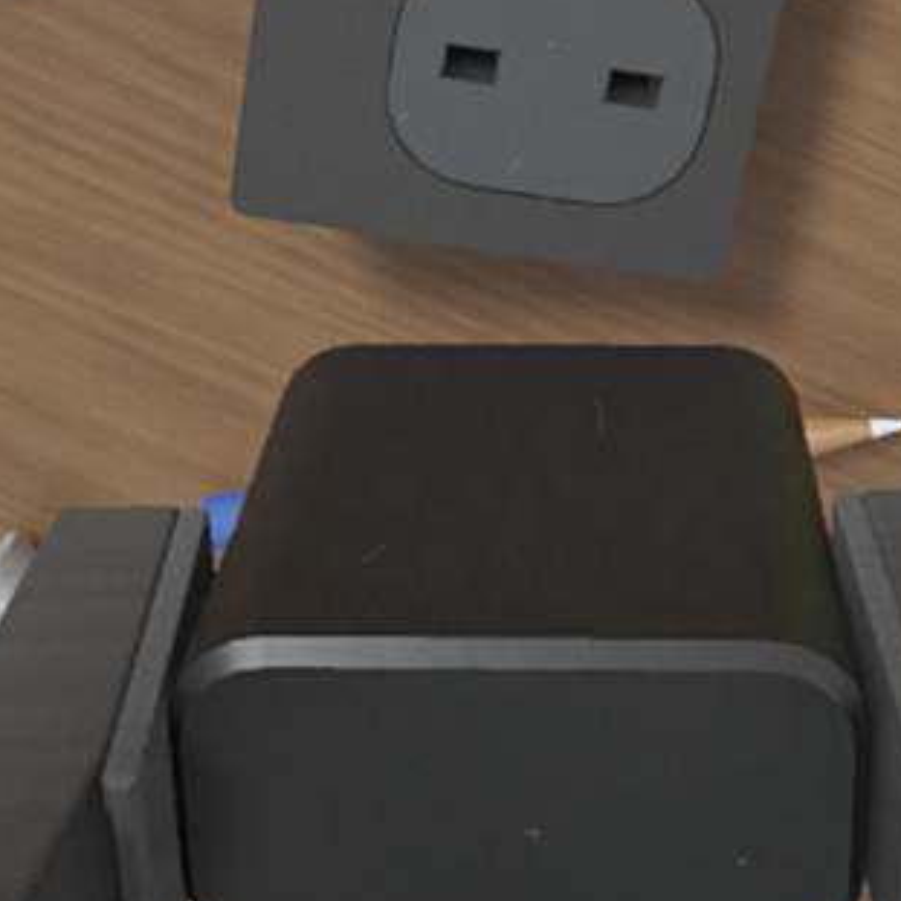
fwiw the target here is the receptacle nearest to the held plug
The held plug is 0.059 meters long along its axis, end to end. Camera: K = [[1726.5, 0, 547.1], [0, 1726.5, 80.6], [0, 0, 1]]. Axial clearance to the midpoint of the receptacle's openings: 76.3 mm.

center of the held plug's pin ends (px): (547, 362)
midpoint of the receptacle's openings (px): (553, 78)
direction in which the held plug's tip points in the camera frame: [0.03, -0.30, 0.95]
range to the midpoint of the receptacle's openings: 22.9 cm
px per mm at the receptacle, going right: 7.5
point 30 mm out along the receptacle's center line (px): (566, 164)
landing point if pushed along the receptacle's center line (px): (520, 82)
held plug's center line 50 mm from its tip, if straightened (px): (584, 743)
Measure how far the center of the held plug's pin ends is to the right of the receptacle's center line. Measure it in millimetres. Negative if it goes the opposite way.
-4.4
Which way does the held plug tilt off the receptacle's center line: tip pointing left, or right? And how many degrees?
right, 4°
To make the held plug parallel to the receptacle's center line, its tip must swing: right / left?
left
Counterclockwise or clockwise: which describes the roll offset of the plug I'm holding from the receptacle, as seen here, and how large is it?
Counterclockwise, 11°.
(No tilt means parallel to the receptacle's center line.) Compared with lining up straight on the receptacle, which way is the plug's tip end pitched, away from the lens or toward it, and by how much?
Away from the lens, 2°
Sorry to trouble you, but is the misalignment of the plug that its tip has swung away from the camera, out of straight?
Yes
